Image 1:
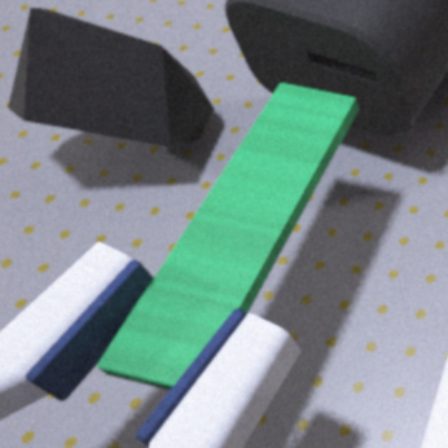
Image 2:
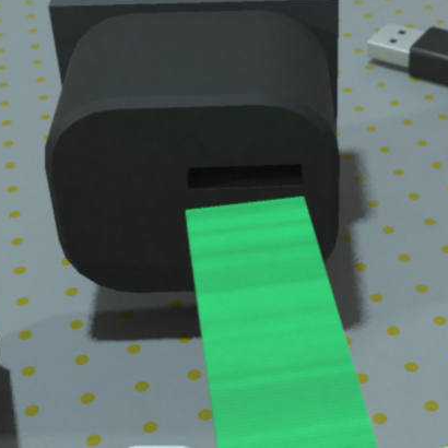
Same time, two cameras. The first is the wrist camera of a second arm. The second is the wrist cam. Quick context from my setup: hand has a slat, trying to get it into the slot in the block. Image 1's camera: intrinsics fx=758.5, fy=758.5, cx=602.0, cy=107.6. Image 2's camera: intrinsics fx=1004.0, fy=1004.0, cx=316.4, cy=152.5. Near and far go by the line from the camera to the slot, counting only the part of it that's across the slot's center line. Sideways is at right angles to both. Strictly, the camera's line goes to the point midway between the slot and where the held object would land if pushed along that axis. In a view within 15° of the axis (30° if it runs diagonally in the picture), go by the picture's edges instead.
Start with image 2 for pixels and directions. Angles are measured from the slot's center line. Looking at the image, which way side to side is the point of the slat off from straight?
Left
